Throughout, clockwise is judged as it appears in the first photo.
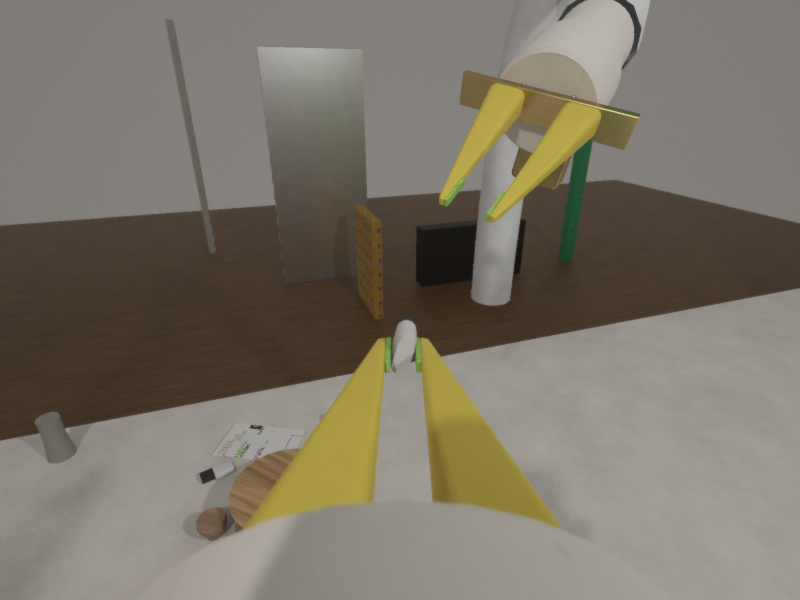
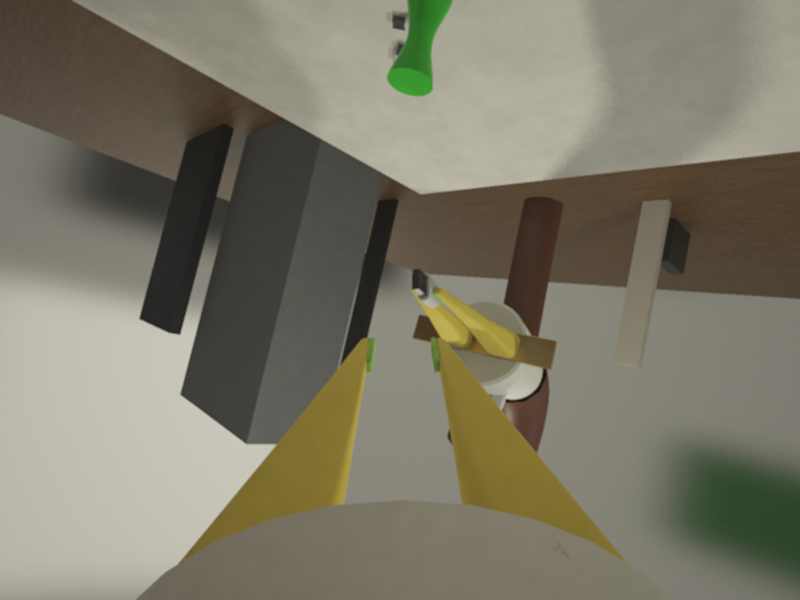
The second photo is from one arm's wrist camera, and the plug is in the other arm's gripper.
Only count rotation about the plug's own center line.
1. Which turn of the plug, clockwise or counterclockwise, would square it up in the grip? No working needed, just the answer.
counterclockwise
